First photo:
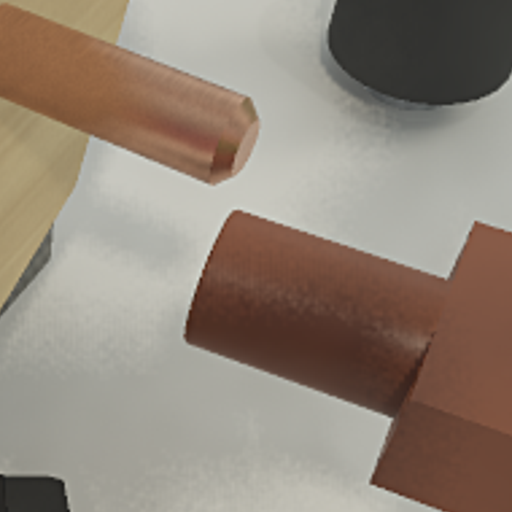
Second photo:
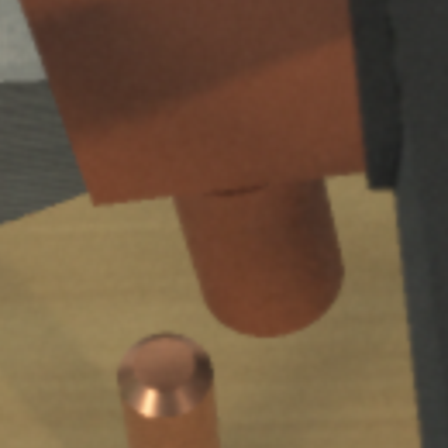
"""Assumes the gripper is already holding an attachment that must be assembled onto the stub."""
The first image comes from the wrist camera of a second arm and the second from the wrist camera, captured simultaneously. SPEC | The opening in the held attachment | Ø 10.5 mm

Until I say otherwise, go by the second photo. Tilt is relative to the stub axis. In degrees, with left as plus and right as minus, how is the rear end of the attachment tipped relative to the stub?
+7°
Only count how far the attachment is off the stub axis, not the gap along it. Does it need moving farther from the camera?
No.
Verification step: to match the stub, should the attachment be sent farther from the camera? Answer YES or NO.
NO
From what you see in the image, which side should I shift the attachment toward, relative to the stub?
The left
